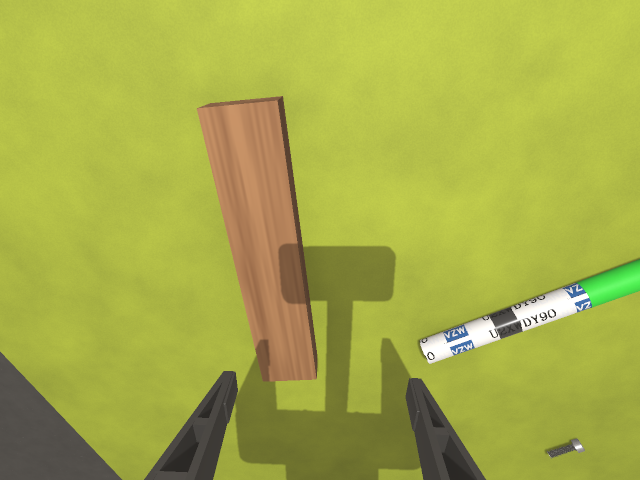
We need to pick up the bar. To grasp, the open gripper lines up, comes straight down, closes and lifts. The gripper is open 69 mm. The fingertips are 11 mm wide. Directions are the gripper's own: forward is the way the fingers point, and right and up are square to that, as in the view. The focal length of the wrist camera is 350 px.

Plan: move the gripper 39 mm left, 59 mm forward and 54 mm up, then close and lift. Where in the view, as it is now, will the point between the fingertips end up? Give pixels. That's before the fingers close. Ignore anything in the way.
(247, 203)

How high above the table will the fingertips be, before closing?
25 mm

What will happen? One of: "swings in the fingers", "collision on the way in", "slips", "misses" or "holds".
misses
